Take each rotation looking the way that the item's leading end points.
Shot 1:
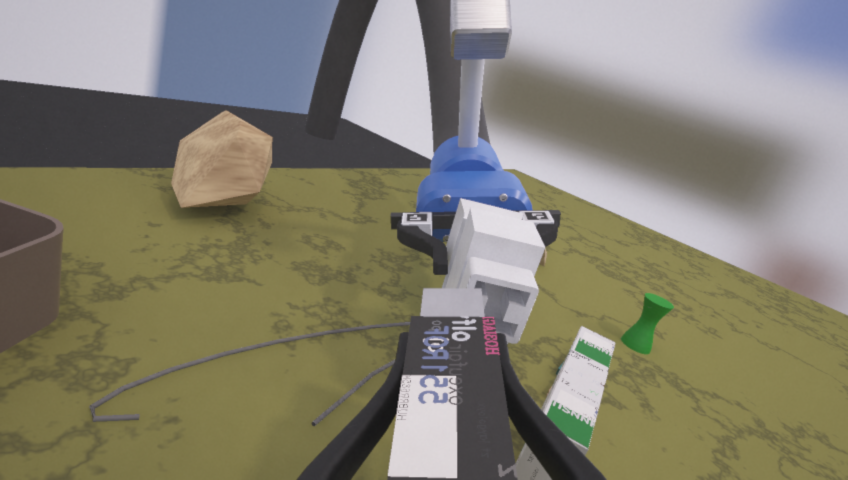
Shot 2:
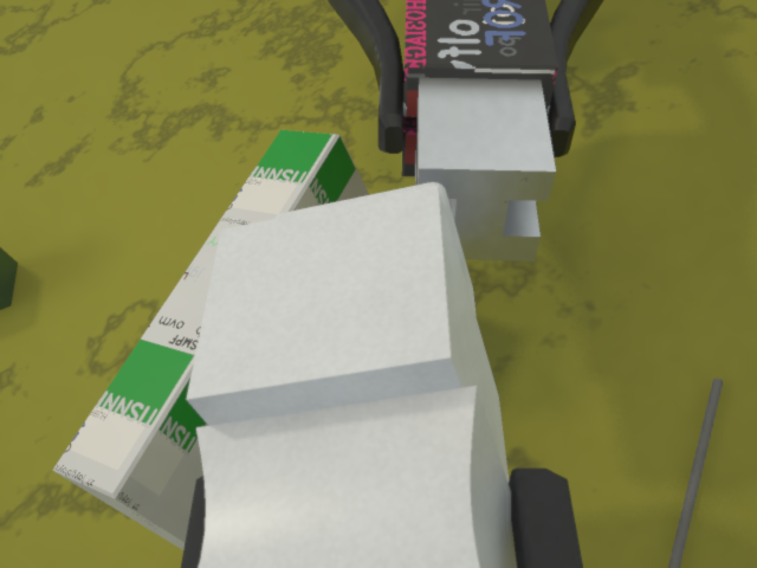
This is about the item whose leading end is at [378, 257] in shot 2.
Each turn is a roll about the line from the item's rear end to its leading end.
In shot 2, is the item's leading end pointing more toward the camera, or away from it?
Away

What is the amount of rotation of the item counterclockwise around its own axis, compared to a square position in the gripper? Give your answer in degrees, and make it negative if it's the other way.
15
